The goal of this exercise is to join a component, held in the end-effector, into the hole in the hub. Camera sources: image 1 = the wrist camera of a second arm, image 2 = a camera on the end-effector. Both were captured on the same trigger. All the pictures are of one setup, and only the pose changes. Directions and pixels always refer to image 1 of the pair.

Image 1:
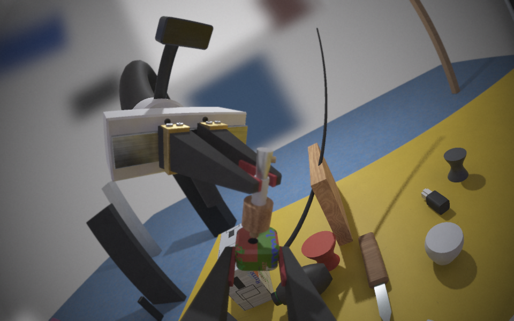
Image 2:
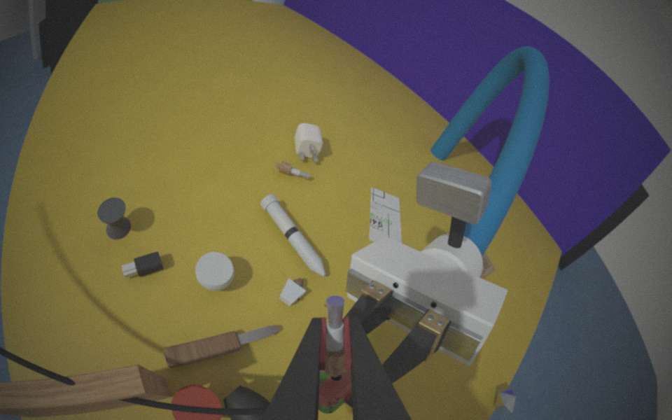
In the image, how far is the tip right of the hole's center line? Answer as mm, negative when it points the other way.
0.7

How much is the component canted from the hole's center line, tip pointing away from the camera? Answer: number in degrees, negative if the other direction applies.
2
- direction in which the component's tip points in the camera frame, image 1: [-0.10, 0.94, 0.33]

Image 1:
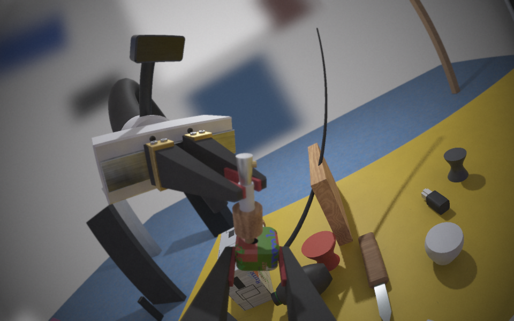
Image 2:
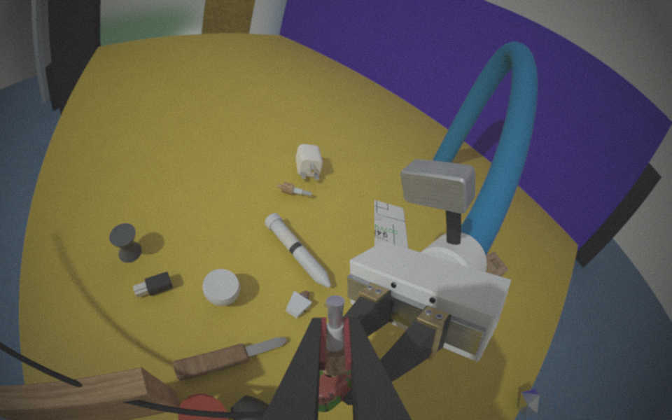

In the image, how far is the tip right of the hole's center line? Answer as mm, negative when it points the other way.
-2.2

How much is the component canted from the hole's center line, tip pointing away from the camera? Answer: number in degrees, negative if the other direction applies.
2
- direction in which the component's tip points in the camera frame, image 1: [0.04, 0.94, 0.33]

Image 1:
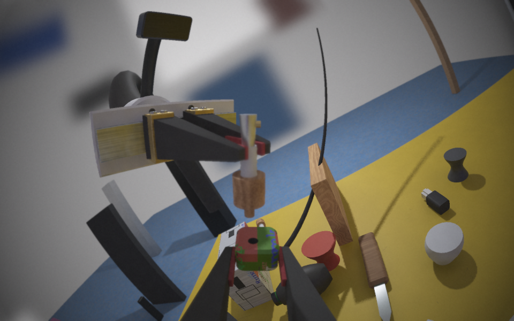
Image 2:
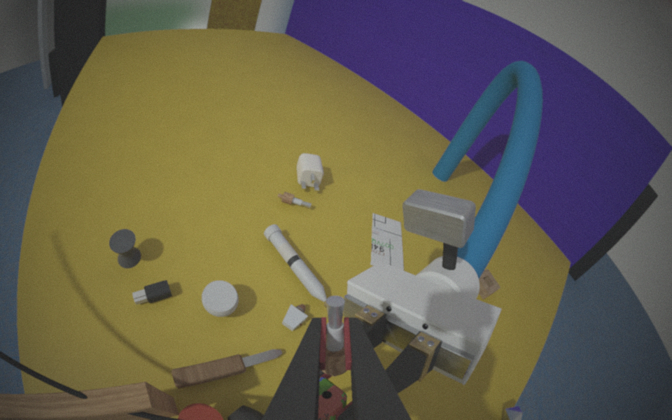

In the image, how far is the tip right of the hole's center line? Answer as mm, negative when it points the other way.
-1.9

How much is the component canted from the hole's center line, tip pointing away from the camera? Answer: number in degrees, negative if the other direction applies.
0
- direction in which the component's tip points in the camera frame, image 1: [0.01, 0.96, 0.29]

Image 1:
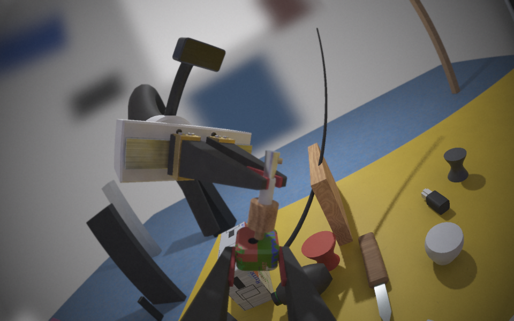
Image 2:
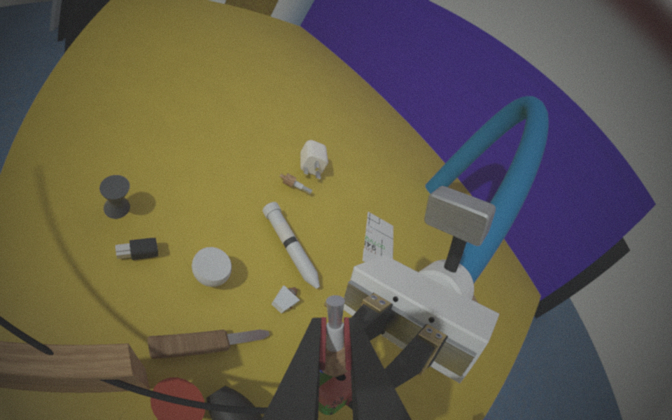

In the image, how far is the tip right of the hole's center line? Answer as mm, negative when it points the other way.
3.4

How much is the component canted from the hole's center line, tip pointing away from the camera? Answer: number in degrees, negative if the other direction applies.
-9
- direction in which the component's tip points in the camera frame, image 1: [-0.14, 0.98, 0.15]

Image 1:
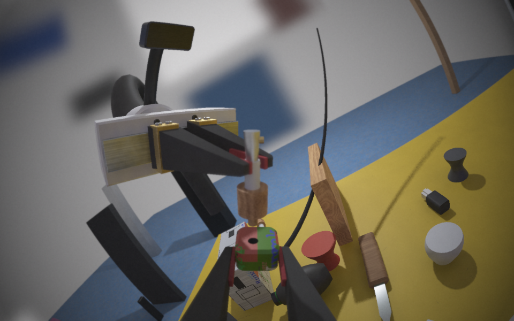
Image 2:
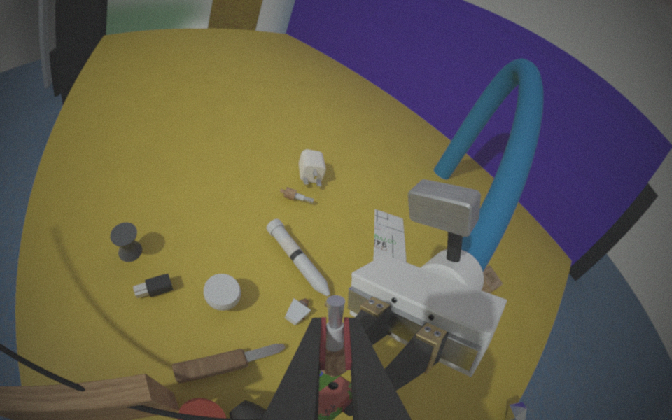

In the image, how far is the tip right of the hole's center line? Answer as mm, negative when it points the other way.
-0.1

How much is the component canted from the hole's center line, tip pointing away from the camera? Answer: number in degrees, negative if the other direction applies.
0
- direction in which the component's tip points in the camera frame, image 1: [0.01, 0.95, 0.31]
